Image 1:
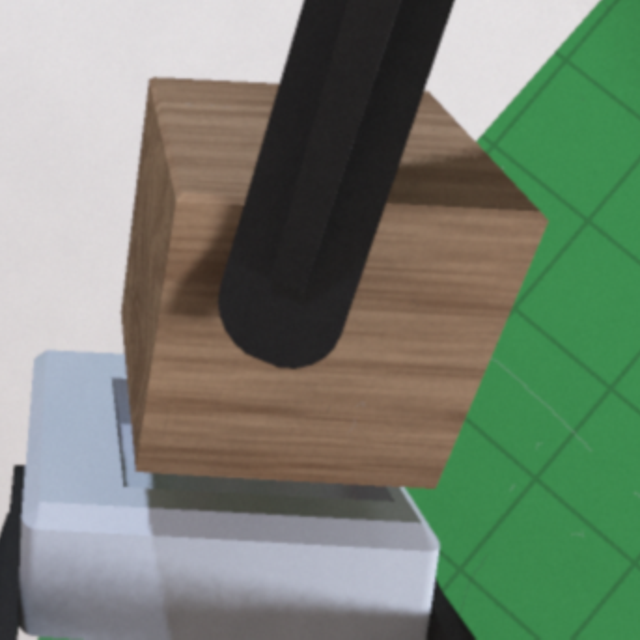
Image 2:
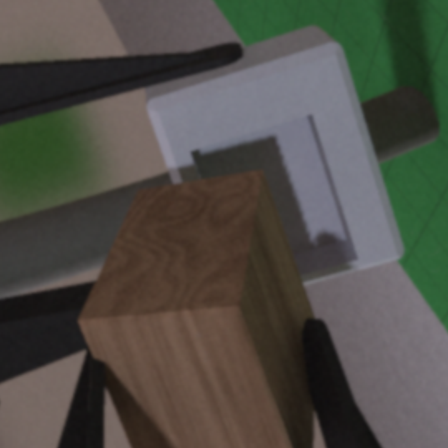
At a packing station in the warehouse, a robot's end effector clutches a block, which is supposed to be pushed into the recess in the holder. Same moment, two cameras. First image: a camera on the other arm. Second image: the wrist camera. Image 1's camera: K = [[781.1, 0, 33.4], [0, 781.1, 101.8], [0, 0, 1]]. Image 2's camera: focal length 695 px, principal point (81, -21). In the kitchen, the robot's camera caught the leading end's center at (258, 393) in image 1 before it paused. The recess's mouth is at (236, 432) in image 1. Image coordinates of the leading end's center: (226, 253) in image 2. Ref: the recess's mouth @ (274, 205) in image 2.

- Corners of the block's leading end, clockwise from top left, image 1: (124, 318), (354, 331), (426, 487), (139, 471)
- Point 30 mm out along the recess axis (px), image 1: (253, 237)
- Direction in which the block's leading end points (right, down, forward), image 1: [-0.04, 0.89, 0.46]
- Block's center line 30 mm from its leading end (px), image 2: (200, 370)
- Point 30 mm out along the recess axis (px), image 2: (311, 289)
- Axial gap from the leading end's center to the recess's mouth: 13.7 mm
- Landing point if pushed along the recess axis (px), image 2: (217, 218)
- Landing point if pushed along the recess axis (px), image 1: (249, 489)
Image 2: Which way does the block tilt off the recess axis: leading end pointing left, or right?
Right
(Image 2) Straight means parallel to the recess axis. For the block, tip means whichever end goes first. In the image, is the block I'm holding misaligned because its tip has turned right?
Yes
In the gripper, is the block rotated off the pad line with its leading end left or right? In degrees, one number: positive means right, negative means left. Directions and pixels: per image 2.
17
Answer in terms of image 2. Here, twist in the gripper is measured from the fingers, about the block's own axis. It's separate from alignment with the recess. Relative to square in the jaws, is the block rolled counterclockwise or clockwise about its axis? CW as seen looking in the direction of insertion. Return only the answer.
Counterclockwise
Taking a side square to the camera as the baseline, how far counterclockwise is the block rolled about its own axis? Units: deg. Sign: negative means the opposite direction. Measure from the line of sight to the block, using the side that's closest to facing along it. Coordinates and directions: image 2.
29
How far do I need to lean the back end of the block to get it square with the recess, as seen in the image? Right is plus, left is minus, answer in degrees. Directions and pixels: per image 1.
-6°
